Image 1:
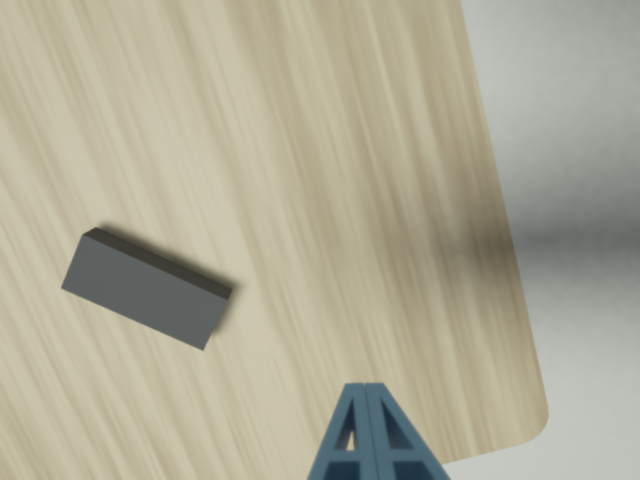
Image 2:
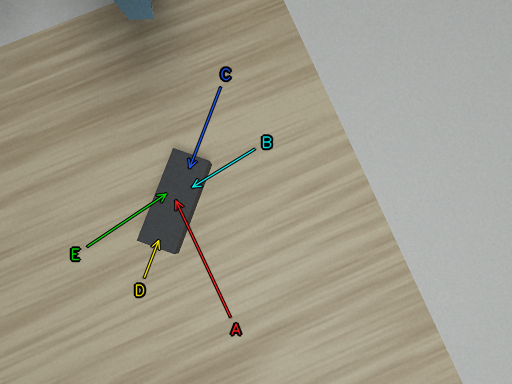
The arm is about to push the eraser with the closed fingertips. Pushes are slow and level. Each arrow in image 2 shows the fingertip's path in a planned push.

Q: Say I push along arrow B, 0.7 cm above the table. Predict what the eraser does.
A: It slides, and turns counterclockwise by about 20° (seen from above).
